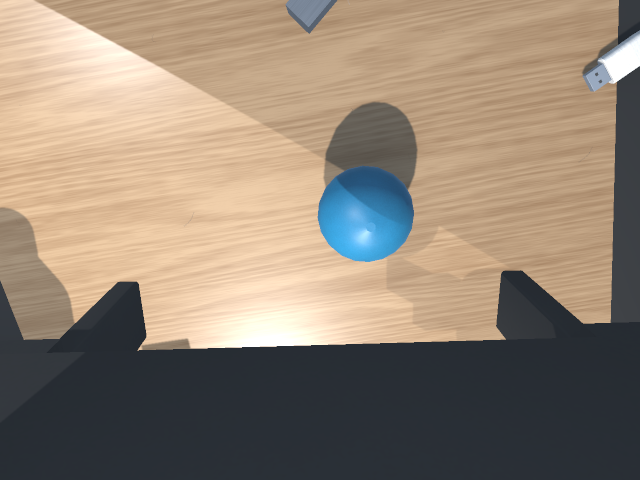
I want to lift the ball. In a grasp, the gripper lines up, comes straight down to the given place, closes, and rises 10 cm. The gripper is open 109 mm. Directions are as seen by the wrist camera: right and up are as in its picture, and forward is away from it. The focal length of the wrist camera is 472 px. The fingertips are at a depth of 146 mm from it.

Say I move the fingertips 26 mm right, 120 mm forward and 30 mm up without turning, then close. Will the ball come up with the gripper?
No

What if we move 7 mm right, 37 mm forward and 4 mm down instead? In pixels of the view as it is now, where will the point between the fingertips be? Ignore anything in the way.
(339, 300)

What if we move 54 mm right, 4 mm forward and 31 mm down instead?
(491, 399)

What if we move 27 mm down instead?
(320, 389)

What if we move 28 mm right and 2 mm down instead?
(411, 309)
